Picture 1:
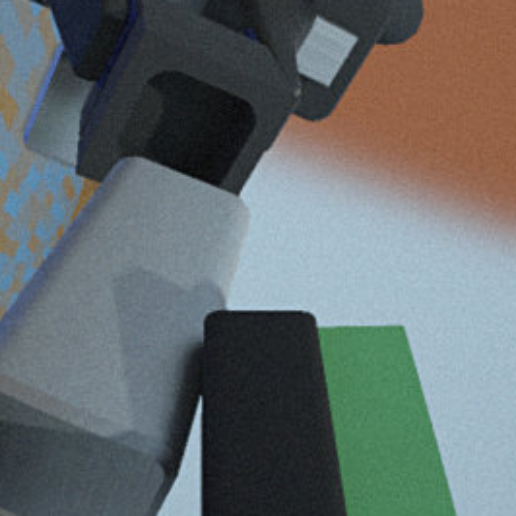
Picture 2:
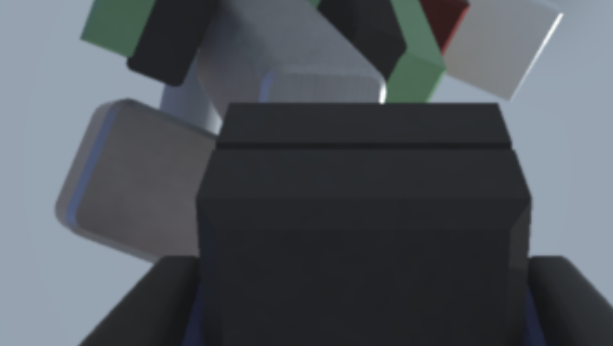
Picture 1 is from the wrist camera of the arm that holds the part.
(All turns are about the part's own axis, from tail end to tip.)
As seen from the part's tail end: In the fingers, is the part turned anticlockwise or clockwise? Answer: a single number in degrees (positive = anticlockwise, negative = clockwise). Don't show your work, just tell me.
-17
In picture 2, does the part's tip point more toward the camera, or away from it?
toward
